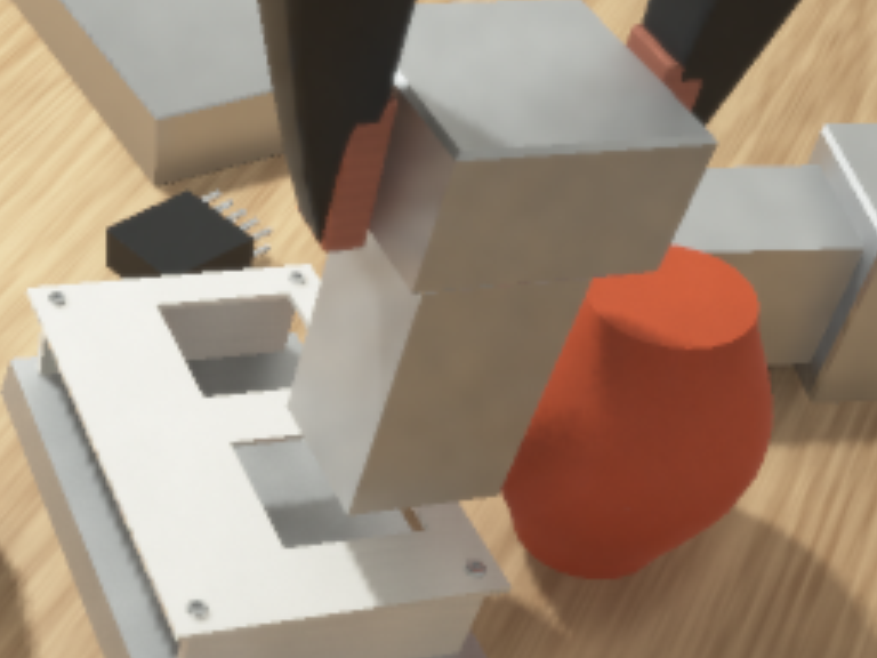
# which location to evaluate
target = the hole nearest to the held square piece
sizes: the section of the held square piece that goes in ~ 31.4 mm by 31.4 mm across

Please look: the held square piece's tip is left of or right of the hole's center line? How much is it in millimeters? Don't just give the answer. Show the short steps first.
Tip at x=388, y=455, hole at x=327, y=485
Gap along the axis ≈ 13.4 mm
Pushed straight in, it lands at x=370, y=506
Its miss has a component of 47.3 px right
Scale that way ≈ 5.0 px/mm
Offset = 47.3 / 5.0 = 9.5 mm
So: 9.5 mm right
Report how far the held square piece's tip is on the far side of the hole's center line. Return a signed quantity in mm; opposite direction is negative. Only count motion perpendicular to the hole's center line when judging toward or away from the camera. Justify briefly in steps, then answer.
Tip at x=388, y=455, hole at x=327, y=485
Gap along the axis ≈ 13.4 mm
Pushed straight in, it lands at x=370, y=506
Its miss has a component of 8.4 px closer to the camera
Scale that way ≈ 3.24 px/mm
Offset = 8.4 / 3.24 = 2.6 mm
So: -2.6
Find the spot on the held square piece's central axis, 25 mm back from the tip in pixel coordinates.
x=425, y=349
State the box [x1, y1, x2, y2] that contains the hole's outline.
[229, 426, 430, 549]
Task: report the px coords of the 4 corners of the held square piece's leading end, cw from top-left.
x=292, y=414, x=424, y=400, x=487, y=497, x=349, y=515
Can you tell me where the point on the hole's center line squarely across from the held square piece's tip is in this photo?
x=344, y=433
